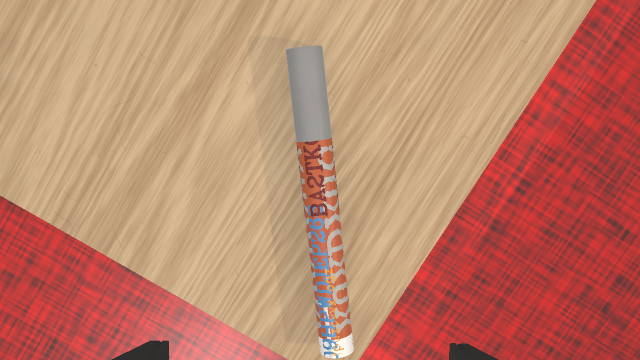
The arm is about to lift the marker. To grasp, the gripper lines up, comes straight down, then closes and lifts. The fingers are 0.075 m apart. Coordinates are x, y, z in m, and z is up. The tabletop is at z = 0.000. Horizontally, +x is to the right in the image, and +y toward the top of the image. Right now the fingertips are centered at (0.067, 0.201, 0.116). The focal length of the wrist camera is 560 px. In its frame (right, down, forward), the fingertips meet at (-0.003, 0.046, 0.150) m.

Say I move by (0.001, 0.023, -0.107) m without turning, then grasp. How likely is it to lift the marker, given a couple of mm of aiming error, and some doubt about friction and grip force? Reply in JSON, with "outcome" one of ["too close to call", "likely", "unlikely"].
{"outcome": "likely"}
